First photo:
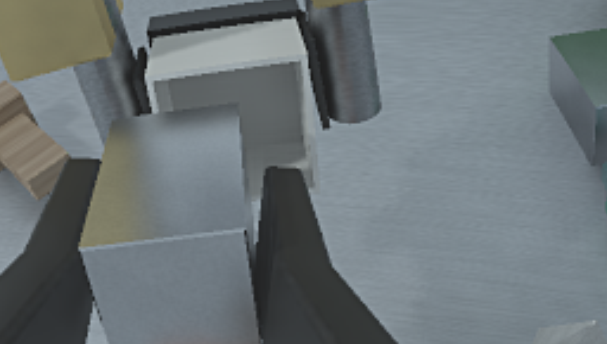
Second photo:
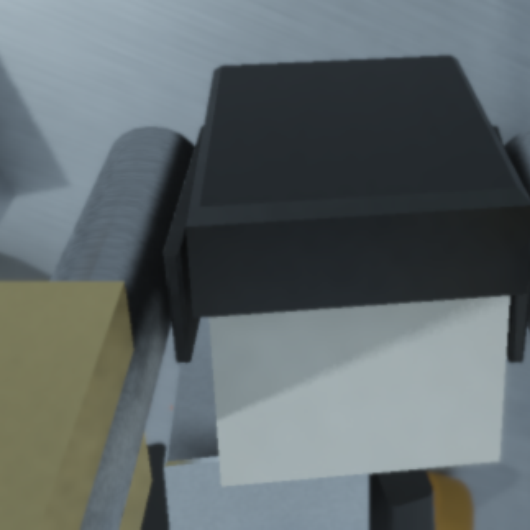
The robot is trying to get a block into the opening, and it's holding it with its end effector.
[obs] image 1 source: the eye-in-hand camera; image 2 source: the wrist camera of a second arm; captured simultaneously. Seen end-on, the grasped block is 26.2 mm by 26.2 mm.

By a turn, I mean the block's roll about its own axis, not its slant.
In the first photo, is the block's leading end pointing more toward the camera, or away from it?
Away
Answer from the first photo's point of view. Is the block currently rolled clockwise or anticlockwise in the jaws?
Anticlockwise
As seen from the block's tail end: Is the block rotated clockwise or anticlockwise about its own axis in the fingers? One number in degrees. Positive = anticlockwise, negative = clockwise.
11
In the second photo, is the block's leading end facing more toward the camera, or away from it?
Toward
